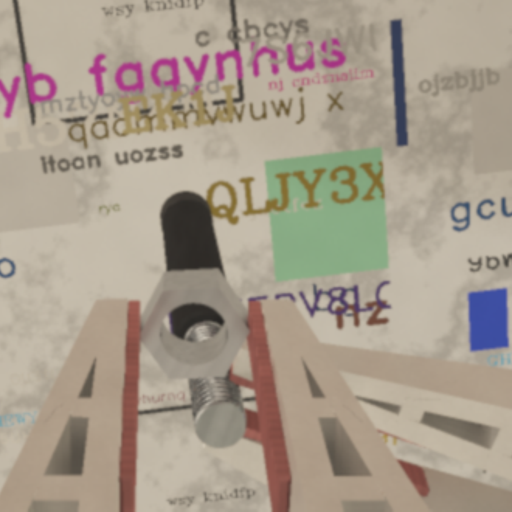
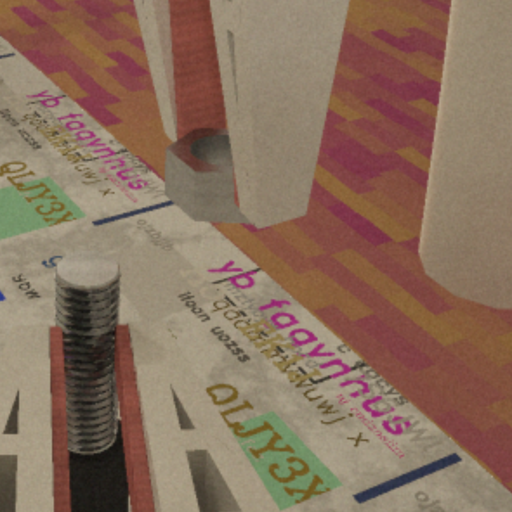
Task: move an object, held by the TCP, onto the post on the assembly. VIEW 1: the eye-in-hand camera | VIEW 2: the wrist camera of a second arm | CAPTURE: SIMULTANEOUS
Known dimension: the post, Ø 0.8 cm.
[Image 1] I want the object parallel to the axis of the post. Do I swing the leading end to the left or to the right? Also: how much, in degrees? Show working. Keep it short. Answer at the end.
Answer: Leading end at (194, 312)
10 mm back along its center line: (193, 345)
If it were straight, that would be at (199, 346)
The difference has a component of 5.1 px to the left
At about 7.75 px/mm, that's 5.1 / 7.75 = 0.7 mm
Its back end leans asin(0.7 / 10) = 4° that way, so its leading end points to the right
So: 4 degrees left

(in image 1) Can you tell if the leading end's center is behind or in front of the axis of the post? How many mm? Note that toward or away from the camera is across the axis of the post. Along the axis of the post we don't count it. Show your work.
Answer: Image 1: leading end at (194, 312), post at (220, 426)
Image 2: leading end at (223, 199), post at (87, 267)
Let g be the gap along the axis, d the offset away from image 1's camera, and s the offset to the right in image 1
s ≈ -1.2 mm
In image 1 it looks -15.5 mm out along the axis: 0.54 g + 0.84 d + 0.01 s = -15.5
In image 2 it looks 8.6 mm out along the axis: 0.82 g - 0.28 d - 0.5 s = 8.6
Solving: g = 2.8 mm, d = -20.3 mm
So: 20.3 mm in front
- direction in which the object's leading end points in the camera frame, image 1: [0.03, -0.25, 0.97]
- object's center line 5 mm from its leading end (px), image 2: (225, 163)
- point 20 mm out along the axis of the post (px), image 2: (88, 117)
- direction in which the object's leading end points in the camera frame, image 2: [0.01, 0.90, 0.44]
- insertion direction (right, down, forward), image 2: [0.00, 0.87, 0.50]
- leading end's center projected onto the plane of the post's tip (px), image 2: (222, 218)
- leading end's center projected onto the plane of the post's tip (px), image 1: (192, 303)

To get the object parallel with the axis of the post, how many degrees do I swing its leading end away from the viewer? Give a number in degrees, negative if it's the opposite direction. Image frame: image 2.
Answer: +4

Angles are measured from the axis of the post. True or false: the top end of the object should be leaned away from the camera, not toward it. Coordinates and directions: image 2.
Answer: False
